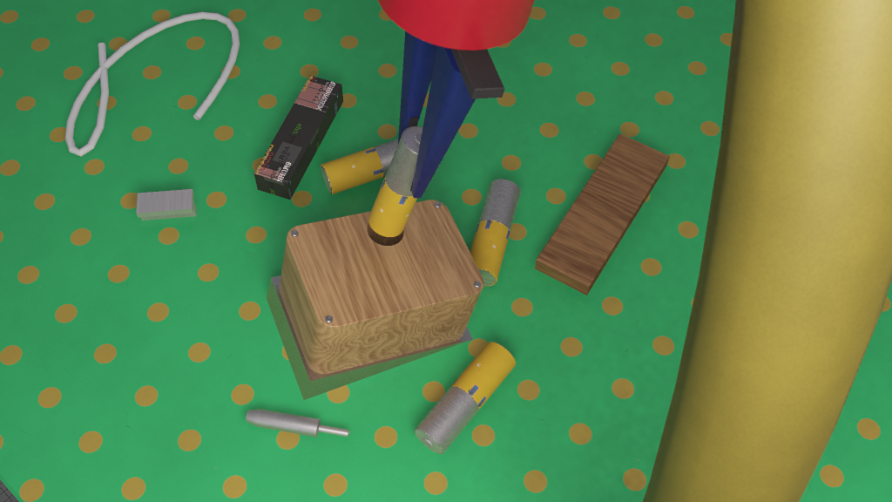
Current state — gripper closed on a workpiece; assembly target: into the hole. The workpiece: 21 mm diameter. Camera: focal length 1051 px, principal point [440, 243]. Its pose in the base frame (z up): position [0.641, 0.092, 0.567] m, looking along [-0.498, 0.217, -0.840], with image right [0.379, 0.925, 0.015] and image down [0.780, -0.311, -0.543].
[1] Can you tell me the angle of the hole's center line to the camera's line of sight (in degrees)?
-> 39
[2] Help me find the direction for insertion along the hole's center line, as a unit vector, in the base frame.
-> [0.00, -0.20, -0.98]
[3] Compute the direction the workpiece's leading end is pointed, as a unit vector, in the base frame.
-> [-0.01, -0.31, -0.95]
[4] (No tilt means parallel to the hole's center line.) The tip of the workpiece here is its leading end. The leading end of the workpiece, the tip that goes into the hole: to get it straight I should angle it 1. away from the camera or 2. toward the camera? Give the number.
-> 1
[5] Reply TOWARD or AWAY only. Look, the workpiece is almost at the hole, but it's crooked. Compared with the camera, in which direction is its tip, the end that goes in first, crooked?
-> TOWARD
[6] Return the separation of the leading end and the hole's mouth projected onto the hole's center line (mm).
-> 8.3
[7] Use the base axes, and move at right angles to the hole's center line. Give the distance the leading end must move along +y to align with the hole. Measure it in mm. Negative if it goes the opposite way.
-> +1.2
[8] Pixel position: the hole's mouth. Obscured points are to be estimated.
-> [385, 230]
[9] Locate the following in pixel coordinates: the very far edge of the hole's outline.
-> [389, 217]
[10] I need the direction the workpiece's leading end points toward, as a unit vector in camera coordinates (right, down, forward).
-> [-0.30, 0.61, 0.74]
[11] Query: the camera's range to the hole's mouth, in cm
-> 61.0 cm
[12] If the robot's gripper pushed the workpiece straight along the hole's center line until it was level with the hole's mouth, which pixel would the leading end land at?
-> [383, 231]
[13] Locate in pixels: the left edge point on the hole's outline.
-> [367, 226]
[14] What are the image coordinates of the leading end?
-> [386, 223]
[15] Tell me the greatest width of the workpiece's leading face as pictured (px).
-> 37
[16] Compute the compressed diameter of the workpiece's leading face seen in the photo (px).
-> 27
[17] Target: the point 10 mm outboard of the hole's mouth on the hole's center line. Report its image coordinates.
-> [388, 220]
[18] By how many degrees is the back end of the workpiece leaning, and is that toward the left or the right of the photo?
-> 5°, toward the right.
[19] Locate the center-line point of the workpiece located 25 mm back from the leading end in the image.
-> [398, 195]
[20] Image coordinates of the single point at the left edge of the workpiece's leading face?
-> [368, 217]
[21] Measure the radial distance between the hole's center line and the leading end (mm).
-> 1.3
